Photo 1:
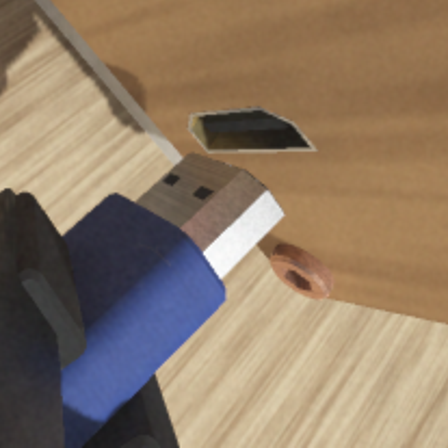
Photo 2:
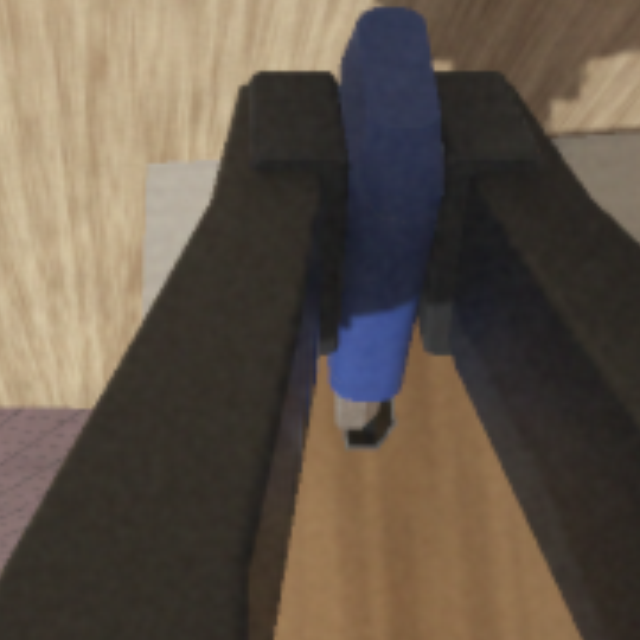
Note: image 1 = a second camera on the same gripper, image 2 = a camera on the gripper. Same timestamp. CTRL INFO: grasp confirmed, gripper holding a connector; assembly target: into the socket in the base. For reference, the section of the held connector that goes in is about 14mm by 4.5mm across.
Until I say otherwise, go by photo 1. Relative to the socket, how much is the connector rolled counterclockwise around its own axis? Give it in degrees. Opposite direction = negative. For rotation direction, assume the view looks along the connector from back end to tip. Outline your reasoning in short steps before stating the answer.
Across its tip, its midline runs from [216, 158] to [241, 195]
Matched to the socket, that would run from [216, 158] to [241, 195]
So it's rolled about 0°
So: 0
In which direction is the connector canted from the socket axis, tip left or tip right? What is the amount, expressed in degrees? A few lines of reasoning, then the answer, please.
Tip at [228, 176]
10 mm back along its center line: [157, 243]
If it were straight, that would be at [179, 258]
The difference has a component of 26.6 px left
At about 11.7 px/mm, that's 26.6 / 11.7 = 2.3 mm
Its back end leans asin(2.3 / 10) = 13° that way, so its tip points right
So: right, 13 degrees
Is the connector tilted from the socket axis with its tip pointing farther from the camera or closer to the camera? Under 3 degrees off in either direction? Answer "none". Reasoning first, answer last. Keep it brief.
If it were straight, the connector would be seen about 62° from end-on
It's seen about 72° from end-on
Its back end leans 72 - 62 = 10° farther from the camera, so its tip points closer to the camera
So: closer
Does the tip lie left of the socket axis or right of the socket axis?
right
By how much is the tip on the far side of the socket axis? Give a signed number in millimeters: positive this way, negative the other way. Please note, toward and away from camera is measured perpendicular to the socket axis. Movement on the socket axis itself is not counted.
0.5
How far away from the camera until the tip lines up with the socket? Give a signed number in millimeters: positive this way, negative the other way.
-0.5
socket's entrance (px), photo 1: [240, 131]
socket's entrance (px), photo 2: [366, 382]
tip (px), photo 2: [354, 372]
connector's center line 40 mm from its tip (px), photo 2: [390, 108]
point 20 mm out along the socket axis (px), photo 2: [365, 322]
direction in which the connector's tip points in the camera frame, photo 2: [0.00, 0.65, 0.76]
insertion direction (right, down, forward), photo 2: [0.11, 0.43, 0.90]
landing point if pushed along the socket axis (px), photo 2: [354, 385]
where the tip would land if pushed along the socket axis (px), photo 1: [250, 140]
